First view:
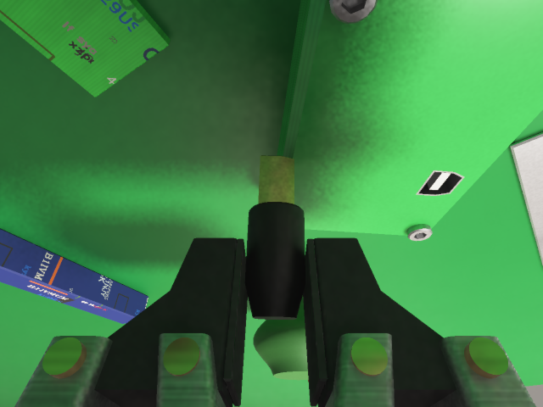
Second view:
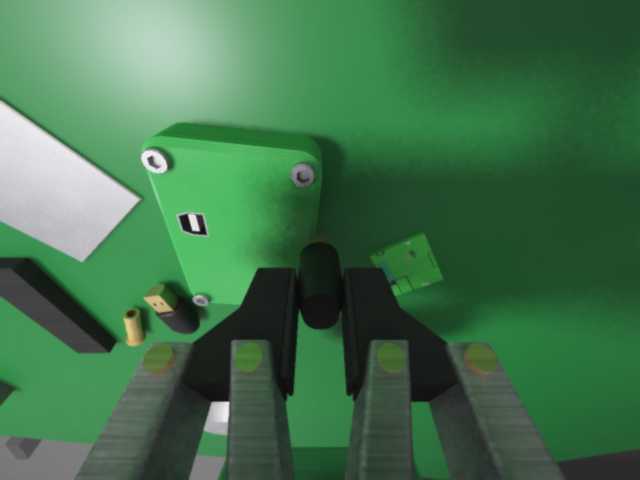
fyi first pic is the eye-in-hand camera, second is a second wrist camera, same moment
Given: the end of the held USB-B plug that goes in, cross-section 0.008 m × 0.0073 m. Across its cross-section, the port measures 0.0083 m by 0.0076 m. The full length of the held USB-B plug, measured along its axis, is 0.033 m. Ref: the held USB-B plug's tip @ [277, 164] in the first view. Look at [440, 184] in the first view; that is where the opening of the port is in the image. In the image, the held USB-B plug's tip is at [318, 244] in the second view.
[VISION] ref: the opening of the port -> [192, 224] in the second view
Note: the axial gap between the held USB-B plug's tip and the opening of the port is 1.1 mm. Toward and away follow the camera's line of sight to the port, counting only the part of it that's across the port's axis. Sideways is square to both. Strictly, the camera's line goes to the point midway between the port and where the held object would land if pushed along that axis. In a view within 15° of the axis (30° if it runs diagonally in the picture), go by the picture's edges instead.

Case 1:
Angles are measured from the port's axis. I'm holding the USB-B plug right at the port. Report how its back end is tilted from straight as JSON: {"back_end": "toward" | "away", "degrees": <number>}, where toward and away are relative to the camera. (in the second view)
{"back_end": "toward", "degrees": 13}
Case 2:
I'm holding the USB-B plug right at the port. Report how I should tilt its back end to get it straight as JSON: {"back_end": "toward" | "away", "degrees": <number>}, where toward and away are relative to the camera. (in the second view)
{"back_end": "away", "degrees": 13}
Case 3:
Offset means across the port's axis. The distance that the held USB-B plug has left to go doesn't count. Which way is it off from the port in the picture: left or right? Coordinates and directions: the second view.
Right
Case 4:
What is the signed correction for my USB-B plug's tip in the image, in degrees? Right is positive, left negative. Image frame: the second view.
-5°
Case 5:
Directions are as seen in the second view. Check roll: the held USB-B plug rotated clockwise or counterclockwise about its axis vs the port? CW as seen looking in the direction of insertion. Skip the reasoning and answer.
counterclockwise
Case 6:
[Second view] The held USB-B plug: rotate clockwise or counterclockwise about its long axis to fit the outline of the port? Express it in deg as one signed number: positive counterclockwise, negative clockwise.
-6
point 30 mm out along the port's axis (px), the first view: [488, 305]
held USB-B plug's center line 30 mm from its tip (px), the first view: [274, 303]
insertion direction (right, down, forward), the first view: [0.01, -0.80, 0.60]
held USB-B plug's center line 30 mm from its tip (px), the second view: [320, 304]
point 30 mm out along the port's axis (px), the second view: [140, 302]
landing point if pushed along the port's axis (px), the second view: [318, 242]
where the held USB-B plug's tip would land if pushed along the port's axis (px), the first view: [277, 160]
